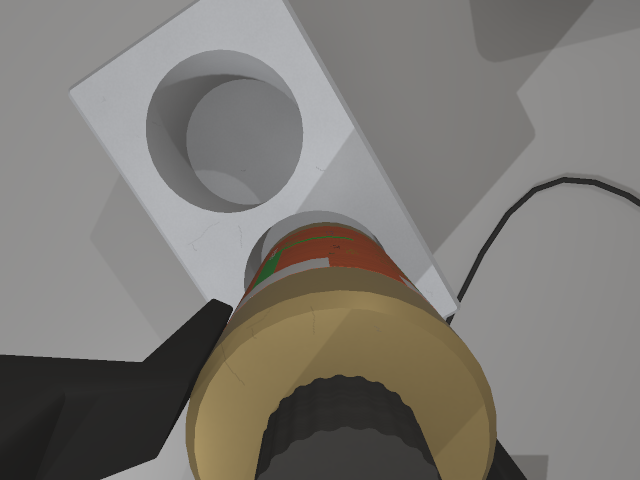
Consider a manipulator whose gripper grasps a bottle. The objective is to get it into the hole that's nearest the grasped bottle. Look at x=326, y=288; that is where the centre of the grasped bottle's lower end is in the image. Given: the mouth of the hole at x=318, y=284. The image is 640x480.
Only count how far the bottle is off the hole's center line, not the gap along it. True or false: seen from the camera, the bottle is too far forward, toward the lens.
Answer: False

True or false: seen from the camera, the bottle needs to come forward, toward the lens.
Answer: True

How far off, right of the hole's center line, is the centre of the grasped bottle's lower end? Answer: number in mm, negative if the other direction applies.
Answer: +3

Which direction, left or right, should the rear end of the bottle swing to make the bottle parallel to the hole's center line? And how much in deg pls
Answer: 1° left
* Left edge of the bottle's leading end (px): x=263, y=288
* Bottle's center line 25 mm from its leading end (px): x=328, y=313
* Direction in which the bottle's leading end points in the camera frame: [0.00, -0.18, 0.98]
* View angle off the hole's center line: 16°
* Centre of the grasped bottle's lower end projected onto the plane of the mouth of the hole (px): x=326, y=287
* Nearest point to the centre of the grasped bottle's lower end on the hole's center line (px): x=318, y=286
